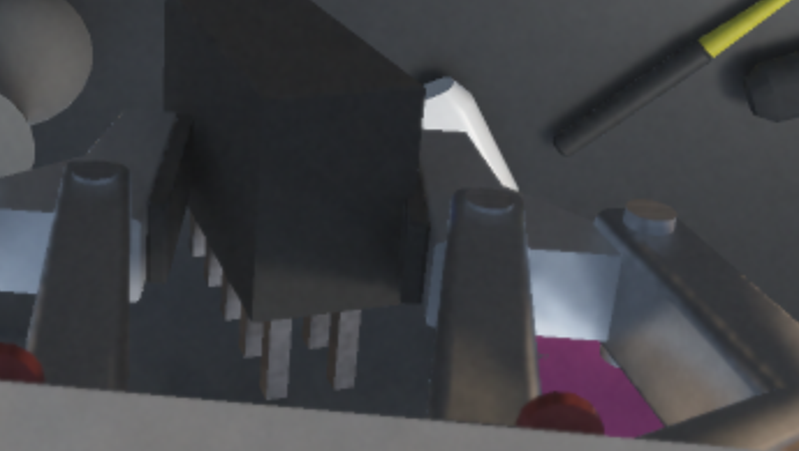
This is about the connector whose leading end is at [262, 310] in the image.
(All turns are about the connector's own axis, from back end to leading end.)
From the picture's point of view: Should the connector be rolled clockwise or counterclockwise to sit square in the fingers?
Clockwise
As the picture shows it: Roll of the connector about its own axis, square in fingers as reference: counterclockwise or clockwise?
Counterclockwise
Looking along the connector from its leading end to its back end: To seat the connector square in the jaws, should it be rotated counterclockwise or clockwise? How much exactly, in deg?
Counterclockwise, 21°
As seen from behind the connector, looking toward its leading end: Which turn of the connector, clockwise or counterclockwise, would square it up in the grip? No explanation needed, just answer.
Clockwise
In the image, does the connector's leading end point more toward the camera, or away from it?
Away
